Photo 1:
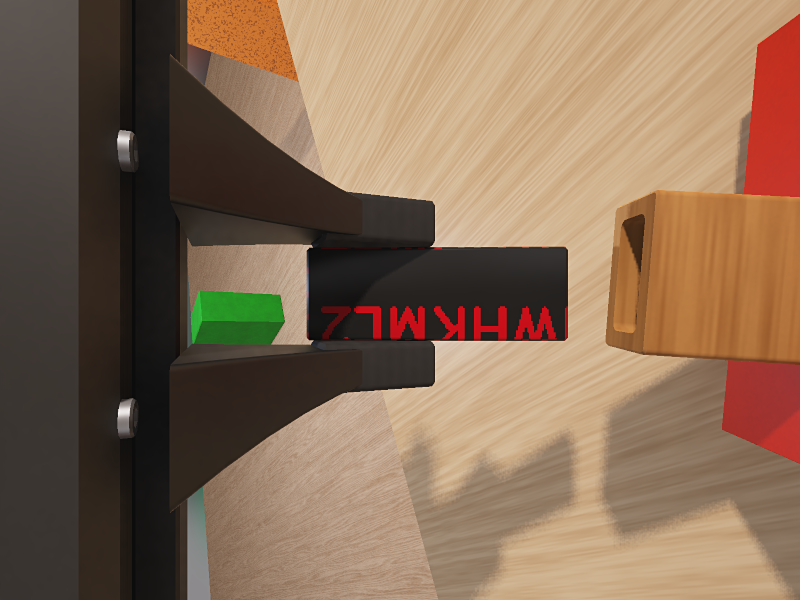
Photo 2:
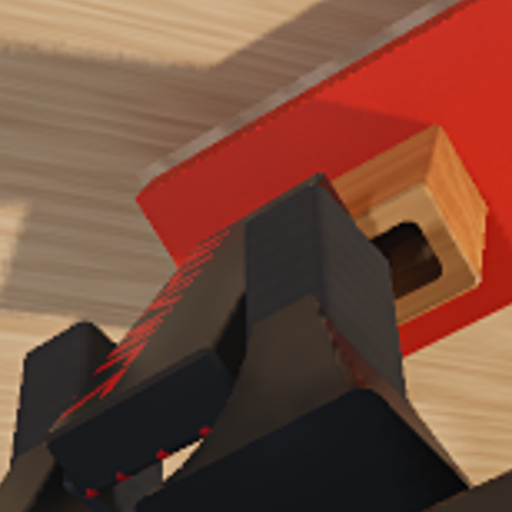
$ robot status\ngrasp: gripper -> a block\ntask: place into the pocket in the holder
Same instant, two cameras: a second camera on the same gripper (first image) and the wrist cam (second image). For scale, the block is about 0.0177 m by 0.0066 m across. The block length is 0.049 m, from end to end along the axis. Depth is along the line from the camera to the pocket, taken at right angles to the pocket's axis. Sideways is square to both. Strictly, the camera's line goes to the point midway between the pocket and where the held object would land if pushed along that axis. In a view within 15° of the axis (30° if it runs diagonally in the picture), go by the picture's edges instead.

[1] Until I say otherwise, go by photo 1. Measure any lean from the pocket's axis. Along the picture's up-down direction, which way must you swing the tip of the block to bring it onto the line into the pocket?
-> Downward
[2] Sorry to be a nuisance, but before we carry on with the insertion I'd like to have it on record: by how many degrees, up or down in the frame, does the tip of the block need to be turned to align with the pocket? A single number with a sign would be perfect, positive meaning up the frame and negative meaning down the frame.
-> -4°
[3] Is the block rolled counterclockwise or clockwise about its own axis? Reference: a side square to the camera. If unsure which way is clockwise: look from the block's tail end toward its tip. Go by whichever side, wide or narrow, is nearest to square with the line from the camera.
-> Counterclockwise
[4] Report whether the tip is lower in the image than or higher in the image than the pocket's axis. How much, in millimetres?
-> Lower, 4.2 mm
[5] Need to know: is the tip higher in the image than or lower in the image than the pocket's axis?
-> Lower
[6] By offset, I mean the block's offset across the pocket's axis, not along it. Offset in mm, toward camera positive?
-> -11.0 mm
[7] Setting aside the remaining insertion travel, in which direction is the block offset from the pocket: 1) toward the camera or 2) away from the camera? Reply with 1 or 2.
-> 2
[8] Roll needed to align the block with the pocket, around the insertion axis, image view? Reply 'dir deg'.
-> cw 2
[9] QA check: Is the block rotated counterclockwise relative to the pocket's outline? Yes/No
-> Yes
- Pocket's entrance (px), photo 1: (628, 274)
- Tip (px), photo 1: (562, 294)
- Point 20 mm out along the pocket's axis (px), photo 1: (506, 267)
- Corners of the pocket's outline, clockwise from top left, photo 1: (621, 221), (645, 212), (635, 334), (612, 330)
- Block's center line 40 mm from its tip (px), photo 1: (356, 294)
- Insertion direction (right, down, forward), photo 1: [1.00, 0.06, -0.03]
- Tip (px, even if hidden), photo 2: (273, 232)
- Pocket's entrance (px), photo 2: (358, 282)
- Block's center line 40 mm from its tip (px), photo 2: (174, 381)
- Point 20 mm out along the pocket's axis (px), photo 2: (337, 345)
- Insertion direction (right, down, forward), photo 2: [0.16, -0.37, 0.92]
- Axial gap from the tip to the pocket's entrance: 6.7 mm
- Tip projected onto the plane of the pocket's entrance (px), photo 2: (282, 215)
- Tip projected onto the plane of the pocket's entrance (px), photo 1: (598, 296)
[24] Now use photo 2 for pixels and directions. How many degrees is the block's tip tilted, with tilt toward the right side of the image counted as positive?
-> 2°
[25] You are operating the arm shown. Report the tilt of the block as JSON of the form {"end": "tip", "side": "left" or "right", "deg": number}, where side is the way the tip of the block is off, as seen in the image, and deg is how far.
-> {"end": "tip", "side": "right", "deg": 2}
